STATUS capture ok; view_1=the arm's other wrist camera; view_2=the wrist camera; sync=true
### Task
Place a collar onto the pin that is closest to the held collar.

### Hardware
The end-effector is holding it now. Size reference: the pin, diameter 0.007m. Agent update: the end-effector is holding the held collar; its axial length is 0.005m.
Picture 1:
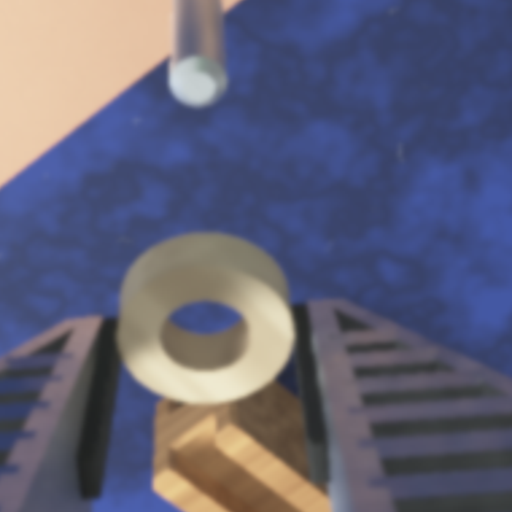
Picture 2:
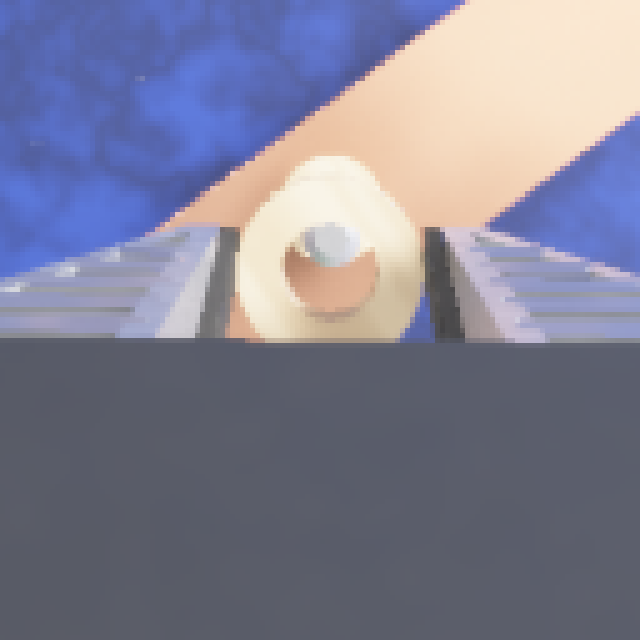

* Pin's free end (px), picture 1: [198, 87]
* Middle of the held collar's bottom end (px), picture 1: [204, 299]
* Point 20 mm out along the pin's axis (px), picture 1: [199, 179]
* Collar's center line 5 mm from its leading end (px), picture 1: [205, 334]
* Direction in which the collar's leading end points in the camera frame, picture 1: [-0.02, -0.47, 0.88]
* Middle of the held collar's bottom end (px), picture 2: [330, 264]
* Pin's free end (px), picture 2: [331, 239]
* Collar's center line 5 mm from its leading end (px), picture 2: [330, 271]
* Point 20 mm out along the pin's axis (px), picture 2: [332, 259]
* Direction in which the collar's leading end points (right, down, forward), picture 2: [0.05, 0.00, 1.00]
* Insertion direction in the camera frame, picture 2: [0.05, 0.00, 1.00]
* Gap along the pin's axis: 38.2 mm
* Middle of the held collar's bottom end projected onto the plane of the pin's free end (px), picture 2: [330, 224]
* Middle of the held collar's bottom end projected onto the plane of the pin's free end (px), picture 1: [201, 99]
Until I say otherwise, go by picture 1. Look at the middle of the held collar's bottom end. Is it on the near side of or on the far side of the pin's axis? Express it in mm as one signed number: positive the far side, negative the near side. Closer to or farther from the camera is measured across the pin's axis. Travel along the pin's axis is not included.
1.7
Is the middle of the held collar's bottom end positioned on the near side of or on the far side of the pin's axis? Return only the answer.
Far side
